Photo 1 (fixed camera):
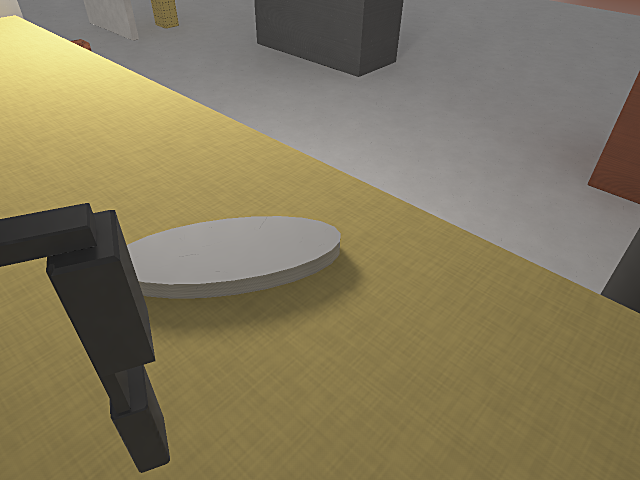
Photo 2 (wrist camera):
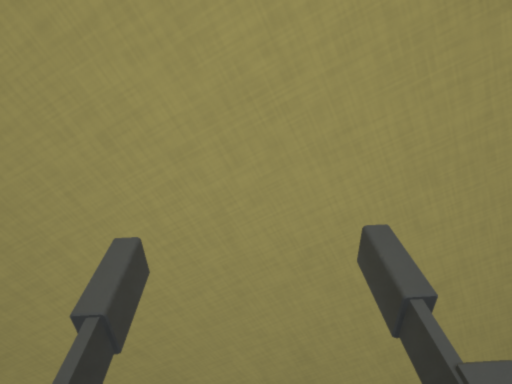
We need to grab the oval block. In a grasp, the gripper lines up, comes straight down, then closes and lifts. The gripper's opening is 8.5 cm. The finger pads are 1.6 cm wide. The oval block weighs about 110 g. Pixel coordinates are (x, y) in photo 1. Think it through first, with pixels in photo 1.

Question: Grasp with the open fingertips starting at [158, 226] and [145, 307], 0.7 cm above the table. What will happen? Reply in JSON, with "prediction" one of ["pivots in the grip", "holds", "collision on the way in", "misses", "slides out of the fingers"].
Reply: Way in: clear.
The fingers overlap it by 0.6 cm from their tips.
Width at the pads: 5.5 cm
Once gripped, the pads press on it about 20° from head-on.
Weight: about 110 g
Center of mass: [230, 254], 5.5 cm horizontally from the middle of where it's gripped
The pads can hold that.
Answer: {"prediction": "holds"}
